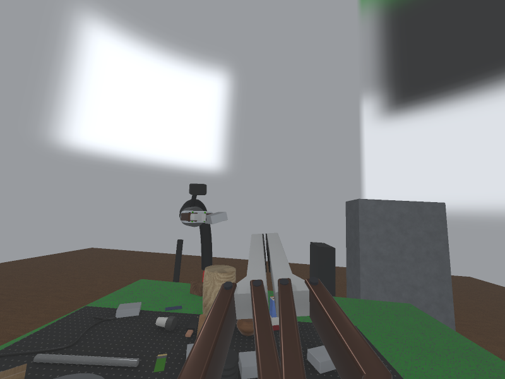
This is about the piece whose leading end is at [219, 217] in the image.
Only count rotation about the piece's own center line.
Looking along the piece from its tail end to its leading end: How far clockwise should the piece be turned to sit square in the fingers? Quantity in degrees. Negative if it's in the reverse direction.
-16
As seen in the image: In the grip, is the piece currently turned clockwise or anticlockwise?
anticlockwise
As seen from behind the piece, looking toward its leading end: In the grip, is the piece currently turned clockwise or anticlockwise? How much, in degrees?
clockwise, 16°
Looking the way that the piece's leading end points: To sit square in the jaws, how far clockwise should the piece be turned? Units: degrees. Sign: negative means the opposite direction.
-16
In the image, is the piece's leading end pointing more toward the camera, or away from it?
toward
